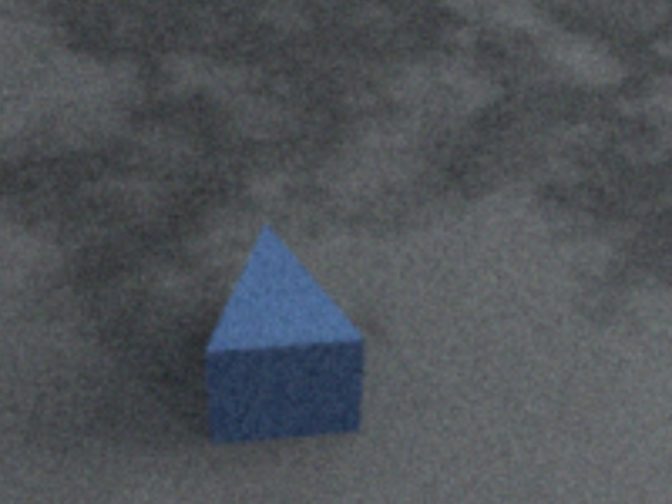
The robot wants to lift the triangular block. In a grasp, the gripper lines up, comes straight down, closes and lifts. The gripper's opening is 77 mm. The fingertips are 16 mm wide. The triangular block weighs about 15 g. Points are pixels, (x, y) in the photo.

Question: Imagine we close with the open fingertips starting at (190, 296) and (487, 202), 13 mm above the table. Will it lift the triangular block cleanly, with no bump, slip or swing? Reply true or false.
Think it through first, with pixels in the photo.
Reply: Way in: clear.
The fingers overlap it by 14 mm from their tips.
They meet a corner or a slope.
That's too steep for friction to hold.
Answer: false
